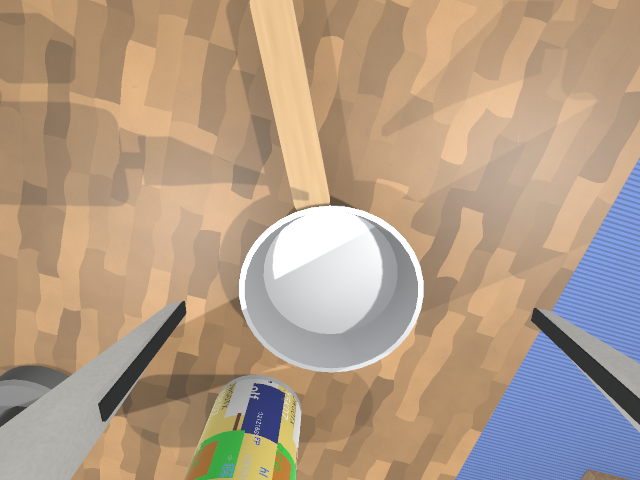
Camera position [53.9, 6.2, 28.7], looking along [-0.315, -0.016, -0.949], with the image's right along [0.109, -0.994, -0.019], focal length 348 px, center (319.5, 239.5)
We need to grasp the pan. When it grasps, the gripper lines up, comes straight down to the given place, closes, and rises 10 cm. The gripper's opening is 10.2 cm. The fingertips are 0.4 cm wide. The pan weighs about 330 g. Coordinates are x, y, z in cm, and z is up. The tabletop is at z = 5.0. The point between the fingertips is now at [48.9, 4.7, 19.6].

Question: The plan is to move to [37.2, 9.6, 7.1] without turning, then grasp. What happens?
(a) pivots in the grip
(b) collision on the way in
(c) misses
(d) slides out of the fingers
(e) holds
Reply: b

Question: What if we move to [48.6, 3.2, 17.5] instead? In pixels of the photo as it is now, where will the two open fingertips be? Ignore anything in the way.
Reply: [252, 289] and [540, 294]

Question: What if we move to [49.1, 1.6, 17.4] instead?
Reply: [297, 279] and [586, 285]

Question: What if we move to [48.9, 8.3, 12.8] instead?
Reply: [166, 229] and [379, 232]

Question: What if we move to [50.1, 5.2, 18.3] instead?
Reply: [187, 251] and [508, 257]

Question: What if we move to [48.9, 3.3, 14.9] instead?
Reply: [260, 256] and [502, 260]

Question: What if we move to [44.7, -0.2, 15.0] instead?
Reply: [330, 349] and [553, 354]
